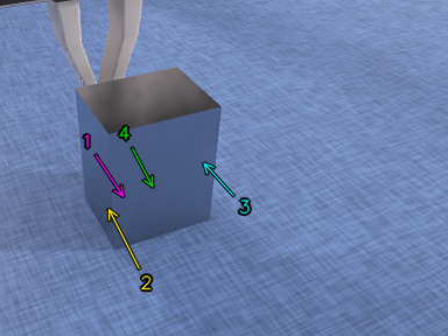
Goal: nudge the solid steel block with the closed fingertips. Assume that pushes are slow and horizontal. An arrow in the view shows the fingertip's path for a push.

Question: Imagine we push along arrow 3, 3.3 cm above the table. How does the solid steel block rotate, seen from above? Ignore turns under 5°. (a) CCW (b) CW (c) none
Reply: a
